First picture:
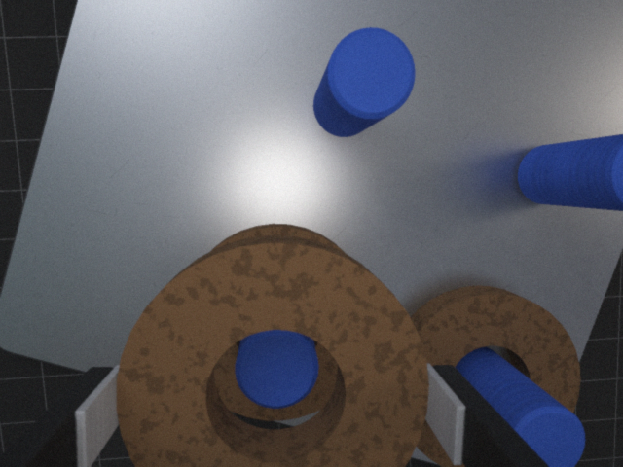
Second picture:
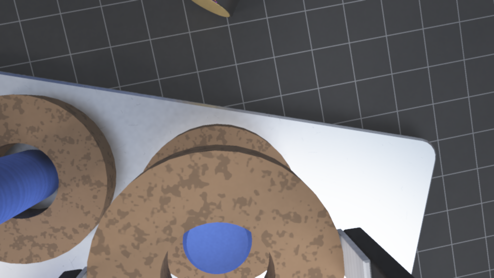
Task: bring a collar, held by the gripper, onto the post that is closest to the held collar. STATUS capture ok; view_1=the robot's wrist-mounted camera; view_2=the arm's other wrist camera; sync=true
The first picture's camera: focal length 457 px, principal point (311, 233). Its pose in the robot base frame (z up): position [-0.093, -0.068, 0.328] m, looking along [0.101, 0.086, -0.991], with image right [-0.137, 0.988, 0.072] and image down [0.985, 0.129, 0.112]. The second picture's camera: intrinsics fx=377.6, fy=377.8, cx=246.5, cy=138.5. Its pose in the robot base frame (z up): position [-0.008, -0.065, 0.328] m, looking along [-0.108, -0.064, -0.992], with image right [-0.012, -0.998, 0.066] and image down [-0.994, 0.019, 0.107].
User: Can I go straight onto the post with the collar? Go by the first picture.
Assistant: Yes. It's lined up and straight, so push it straight on.
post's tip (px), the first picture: (277, 370)
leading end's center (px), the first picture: (276, 371)
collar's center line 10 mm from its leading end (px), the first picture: (276, 391)
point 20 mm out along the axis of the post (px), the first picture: (276, 413)
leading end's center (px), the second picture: (218, 257)
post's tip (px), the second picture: (217, 242)
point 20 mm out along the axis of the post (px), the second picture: (216, 275)
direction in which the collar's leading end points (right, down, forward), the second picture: [-0.06, -0.10, 0.99]
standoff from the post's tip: 5.2 mm
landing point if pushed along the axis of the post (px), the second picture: (219, 249)
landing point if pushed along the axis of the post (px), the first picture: (276, 362)

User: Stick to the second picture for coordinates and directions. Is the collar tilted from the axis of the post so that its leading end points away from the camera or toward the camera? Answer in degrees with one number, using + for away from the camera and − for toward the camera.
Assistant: 0
